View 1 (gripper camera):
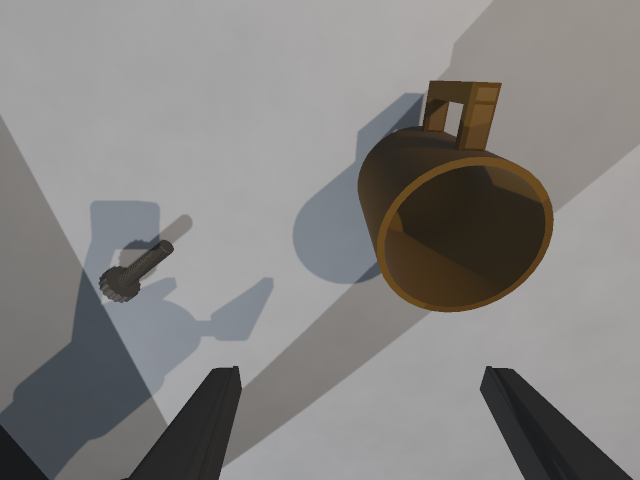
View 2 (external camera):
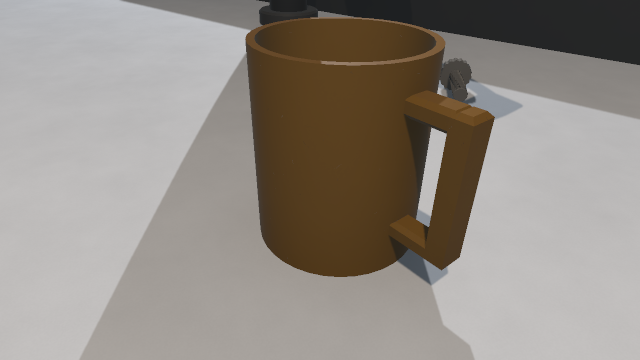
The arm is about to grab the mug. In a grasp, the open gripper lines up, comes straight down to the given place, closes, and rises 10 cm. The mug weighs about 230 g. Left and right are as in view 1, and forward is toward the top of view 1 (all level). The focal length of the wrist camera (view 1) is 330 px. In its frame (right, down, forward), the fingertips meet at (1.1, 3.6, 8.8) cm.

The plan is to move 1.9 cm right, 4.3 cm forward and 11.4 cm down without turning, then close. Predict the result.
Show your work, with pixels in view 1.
Open fingertips: (318, 138) and (442, 138)
Their height above the table: 5.6 cm
Way in: a finger hits the mug at (472, 158).
Answer: A finger hits the mug on the way in.
